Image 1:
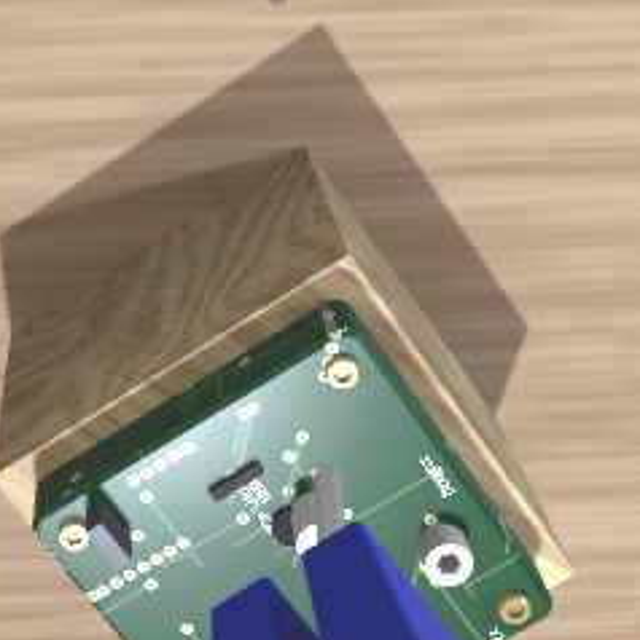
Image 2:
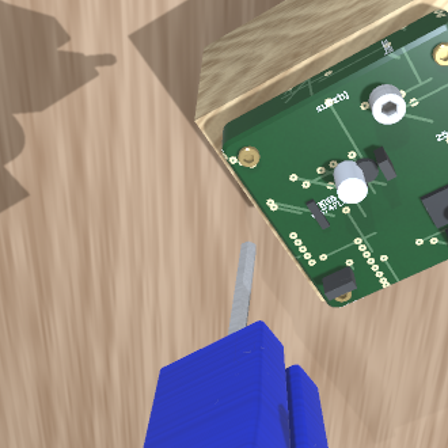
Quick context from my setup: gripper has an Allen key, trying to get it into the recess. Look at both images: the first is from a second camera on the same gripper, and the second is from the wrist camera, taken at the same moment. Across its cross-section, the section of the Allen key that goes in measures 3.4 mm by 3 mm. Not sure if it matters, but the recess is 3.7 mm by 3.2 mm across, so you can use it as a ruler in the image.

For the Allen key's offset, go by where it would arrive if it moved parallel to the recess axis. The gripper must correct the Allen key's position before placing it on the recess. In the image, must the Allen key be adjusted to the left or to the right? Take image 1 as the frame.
To the right
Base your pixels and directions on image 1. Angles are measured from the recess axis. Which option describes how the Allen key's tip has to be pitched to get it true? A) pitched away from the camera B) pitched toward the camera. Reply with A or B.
B
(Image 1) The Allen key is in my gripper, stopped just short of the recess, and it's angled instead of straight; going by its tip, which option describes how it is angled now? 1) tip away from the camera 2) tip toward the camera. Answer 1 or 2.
1
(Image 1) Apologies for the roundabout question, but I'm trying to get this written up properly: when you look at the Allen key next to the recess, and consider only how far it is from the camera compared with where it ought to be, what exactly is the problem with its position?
It's too close to the camera
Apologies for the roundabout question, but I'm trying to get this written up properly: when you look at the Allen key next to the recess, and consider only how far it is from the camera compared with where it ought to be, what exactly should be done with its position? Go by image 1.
Move it farther from the camera
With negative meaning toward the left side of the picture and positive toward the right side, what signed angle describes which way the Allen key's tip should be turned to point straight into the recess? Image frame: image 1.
-5°
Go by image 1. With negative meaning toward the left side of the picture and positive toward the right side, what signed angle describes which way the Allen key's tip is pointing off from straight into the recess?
+5°
